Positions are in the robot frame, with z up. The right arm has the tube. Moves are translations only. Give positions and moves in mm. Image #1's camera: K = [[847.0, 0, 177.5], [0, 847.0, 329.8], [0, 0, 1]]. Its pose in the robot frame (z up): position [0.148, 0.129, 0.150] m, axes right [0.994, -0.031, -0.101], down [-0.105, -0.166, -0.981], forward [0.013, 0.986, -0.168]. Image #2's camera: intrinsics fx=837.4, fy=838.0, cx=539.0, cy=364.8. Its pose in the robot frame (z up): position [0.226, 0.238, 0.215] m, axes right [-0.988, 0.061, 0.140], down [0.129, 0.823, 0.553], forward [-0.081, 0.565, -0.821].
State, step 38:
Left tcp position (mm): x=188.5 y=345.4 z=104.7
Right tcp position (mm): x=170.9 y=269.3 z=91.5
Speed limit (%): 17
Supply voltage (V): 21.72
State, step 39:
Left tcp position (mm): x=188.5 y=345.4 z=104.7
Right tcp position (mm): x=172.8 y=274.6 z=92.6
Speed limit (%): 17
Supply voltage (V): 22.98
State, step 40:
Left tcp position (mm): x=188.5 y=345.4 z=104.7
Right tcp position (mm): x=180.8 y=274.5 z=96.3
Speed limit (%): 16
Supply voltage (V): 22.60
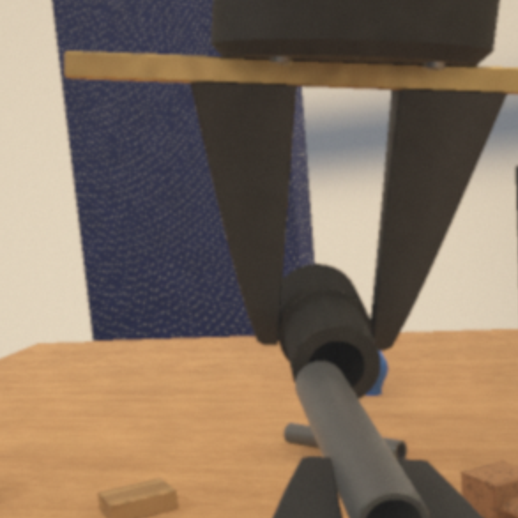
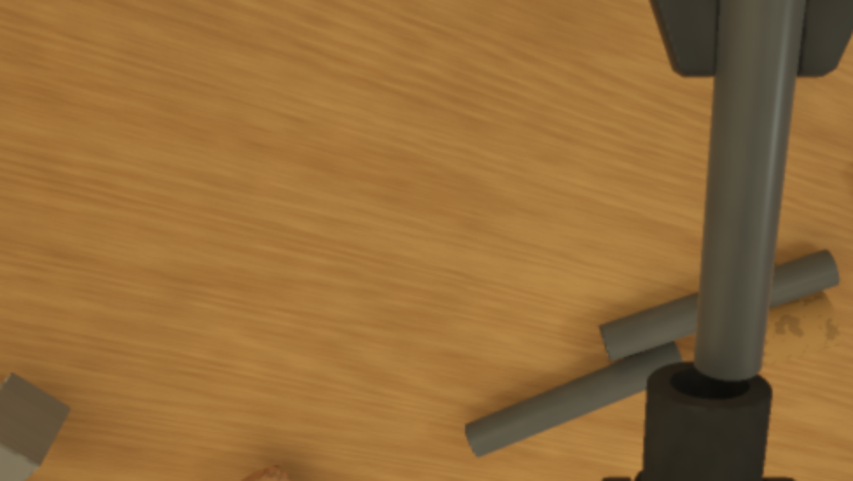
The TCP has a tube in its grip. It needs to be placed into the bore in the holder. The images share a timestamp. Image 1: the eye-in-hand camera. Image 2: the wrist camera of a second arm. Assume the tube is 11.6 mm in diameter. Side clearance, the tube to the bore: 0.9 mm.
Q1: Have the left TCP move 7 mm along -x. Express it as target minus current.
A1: x=-7.0 y=0.0 z=0.0
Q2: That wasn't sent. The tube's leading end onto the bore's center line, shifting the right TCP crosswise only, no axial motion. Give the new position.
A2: x=185.0 y=273.5 z=99.5
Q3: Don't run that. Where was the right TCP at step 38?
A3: x=170.9 y=269.3 z=91.5
